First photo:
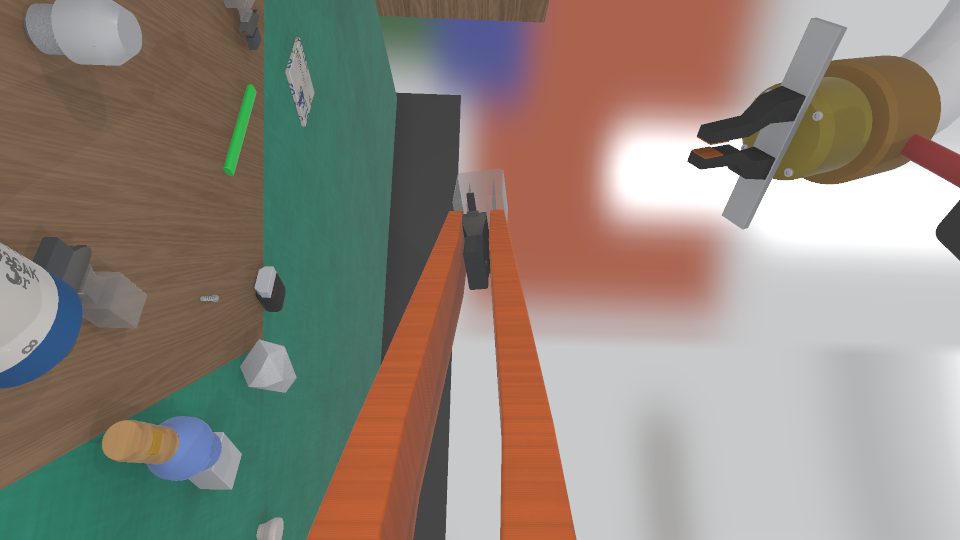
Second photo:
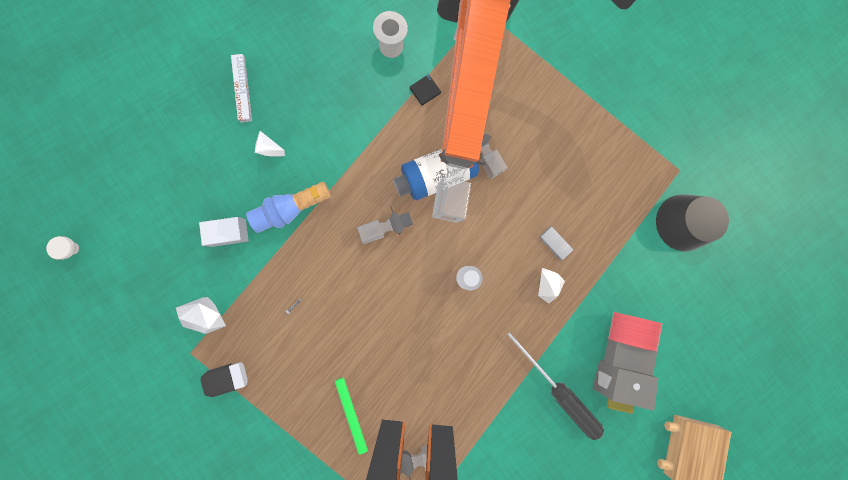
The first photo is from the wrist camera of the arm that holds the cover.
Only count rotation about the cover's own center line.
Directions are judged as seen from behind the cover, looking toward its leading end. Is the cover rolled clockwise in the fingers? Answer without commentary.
No
